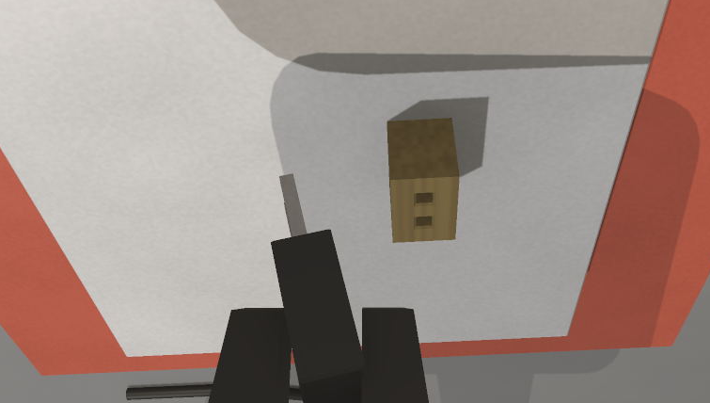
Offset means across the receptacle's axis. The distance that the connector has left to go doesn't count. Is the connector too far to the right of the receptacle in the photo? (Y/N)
N
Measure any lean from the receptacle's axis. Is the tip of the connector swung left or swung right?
It's swung left.
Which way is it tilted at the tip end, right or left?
left
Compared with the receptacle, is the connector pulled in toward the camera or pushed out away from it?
Pulled in
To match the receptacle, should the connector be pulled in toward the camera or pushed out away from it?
Pushed out
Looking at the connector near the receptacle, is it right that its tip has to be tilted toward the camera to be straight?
No
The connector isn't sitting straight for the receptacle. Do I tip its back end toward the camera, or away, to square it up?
Toward
